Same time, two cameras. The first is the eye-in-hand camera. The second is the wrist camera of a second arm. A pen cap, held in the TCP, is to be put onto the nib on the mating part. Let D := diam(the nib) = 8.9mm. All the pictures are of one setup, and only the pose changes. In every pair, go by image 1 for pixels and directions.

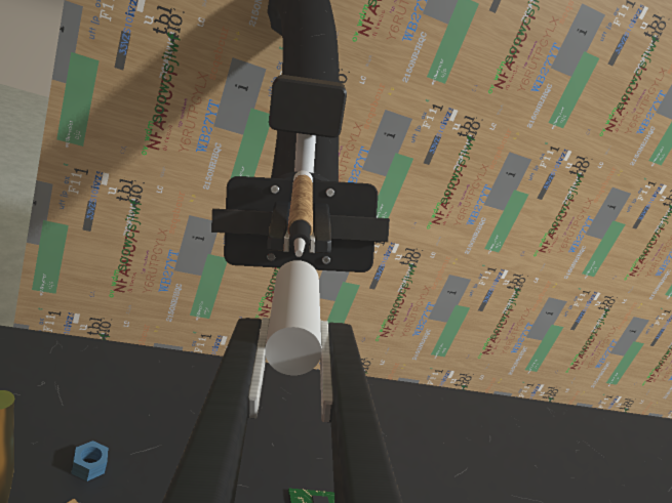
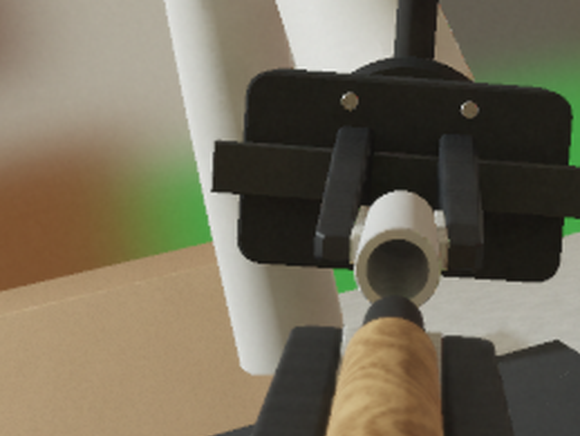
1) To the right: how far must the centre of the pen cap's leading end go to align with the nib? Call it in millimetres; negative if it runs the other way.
0.0
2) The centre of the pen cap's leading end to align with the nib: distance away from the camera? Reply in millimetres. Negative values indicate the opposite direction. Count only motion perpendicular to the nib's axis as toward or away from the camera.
0.0
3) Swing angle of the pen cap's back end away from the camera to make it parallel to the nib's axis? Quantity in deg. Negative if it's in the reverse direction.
0

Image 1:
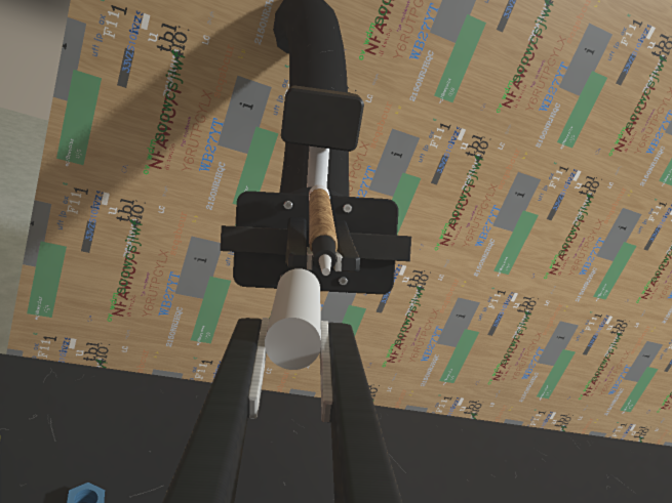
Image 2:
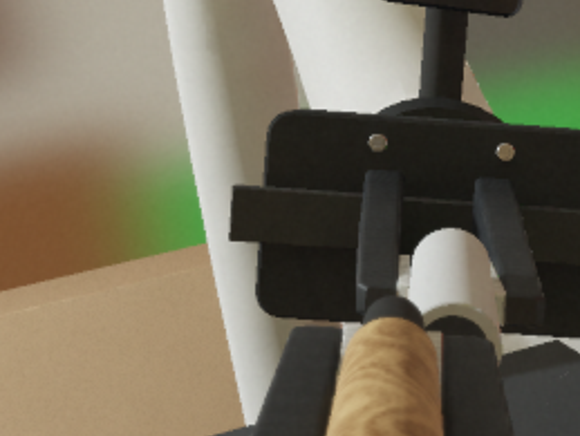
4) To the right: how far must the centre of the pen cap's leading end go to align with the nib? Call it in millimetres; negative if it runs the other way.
9.1
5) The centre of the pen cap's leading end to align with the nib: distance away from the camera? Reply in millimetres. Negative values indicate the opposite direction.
-5.5
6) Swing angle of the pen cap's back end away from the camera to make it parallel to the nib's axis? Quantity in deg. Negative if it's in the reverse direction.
5
